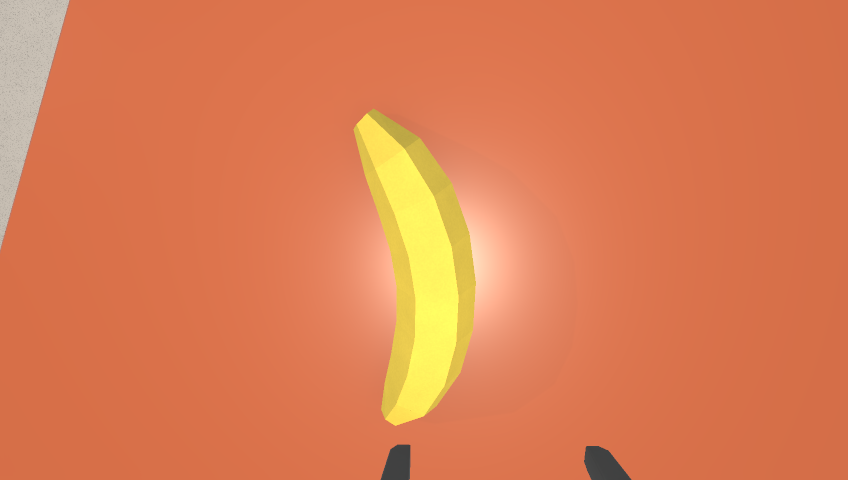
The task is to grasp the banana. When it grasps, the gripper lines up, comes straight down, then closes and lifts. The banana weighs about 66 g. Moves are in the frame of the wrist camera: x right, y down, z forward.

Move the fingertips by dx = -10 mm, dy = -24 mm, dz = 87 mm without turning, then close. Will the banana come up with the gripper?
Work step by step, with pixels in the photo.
Open fingertips: (391, 291) and (481, 292)
Their height above the table: 11 mm
Way in: clear.
The fingers overlap it by 17 mm from their tips.
Width at the pads: 31 mm
Once gripped, the pads press on it head-on.
Weight: about 66 g
Center of mass: (422, 284), 7 mm horizontally from the middle of where it's gripped
The pads can hold that.
Answer: Yes.
